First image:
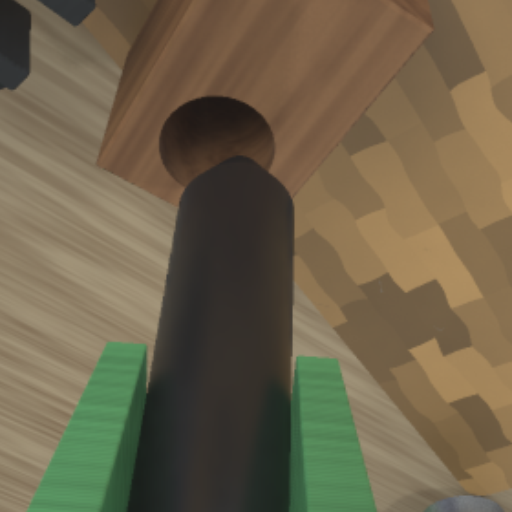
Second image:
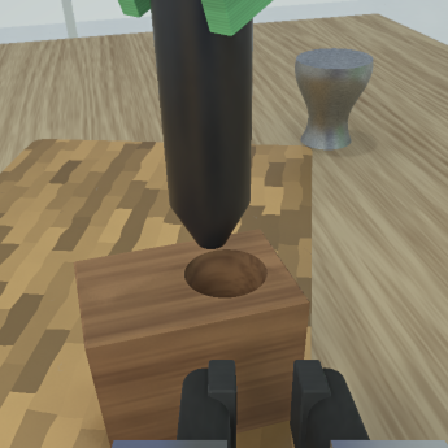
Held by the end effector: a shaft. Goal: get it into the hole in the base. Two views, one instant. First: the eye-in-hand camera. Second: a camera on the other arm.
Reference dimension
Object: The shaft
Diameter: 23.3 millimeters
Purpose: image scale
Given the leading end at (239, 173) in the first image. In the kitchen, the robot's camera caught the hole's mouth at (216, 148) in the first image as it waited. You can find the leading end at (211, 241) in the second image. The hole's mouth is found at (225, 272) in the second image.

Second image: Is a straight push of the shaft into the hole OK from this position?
No. Move the shaft 4.0 mm right and 3.9 mm to the near side. Then slide it straight in.
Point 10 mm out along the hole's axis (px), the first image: (213, 175)
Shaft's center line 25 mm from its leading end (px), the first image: (232, 249)
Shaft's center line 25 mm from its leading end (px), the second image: (208, 163)
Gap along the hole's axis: 9.0 mm
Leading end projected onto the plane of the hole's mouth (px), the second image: (212, 265)
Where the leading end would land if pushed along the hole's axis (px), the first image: (242, 149)
